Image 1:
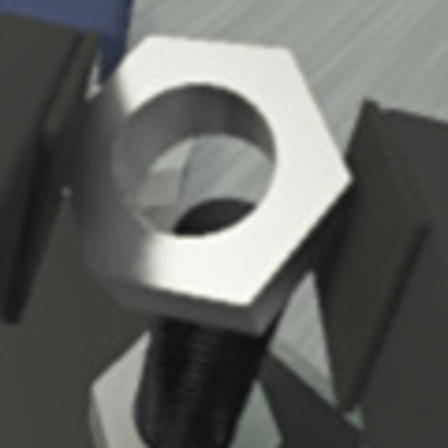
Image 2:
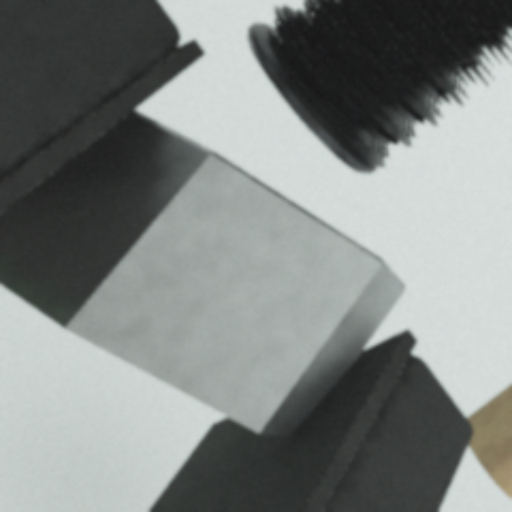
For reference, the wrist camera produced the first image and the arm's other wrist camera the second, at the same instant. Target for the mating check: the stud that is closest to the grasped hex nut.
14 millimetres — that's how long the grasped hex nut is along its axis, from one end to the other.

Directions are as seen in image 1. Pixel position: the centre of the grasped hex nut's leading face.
(211, 203)
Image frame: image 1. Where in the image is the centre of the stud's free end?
(234, 249)
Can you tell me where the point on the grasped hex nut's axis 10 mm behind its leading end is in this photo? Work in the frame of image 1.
(198, 170)
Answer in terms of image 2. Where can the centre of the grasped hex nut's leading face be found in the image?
(260, 193)
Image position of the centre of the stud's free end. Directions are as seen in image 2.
(307, 103)
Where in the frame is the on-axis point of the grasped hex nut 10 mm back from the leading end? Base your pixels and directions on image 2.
(169, 306)
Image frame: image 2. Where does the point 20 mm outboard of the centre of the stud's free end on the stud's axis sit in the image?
(72, 271)
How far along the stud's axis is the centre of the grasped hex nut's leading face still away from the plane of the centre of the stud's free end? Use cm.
0.7 cm
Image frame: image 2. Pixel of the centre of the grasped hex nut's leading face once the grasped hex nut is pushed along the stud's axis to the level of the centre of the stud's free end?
(338, 136)
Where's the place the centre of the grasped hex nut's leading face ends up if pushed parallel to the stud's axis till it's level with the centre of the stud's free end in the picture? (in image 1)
(203, 238)
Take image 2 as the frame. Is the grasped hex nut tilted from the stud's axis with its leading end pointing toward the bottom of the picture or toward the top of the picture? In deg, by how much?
up, 17 deg
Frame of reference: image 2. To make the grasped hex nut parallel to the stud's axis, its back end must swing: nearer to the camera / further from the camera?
further
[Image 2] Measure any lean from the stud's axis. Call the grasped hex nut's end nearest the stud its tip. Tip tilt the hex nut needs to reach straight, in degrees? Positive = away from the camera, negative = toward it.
-16°
